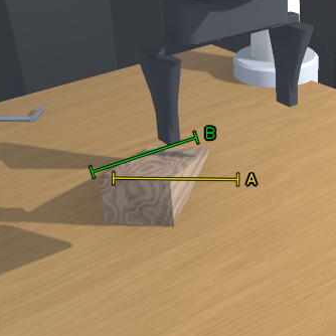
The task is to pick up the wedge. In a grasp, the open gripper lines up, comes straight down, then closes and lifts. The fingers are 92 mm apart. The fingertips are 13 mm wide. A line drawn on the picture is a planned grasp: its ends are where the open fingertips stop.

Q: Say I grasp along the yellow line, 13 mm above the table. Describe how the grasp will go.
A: It's held firmly, and lifts cleanly.
